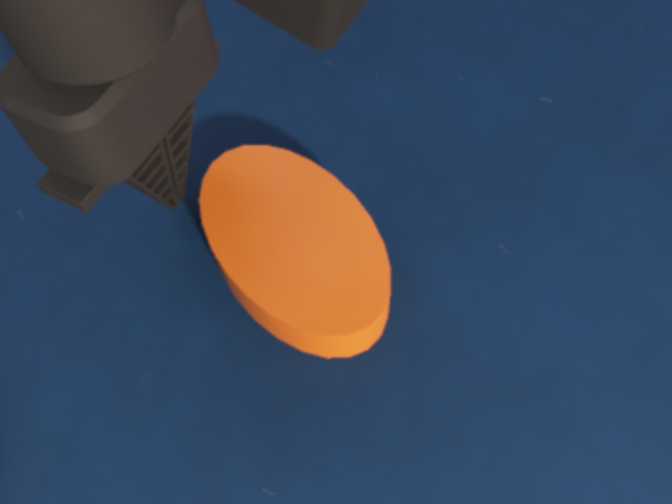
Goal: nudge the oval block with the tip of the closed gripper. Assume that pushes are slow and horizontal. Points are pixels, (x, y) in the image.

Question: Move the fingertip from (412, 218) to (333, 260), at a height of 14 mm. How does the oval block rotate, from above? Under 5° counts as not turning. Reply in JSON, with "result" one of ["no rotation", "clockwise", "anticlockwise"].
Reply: {"result": "clockwise"}
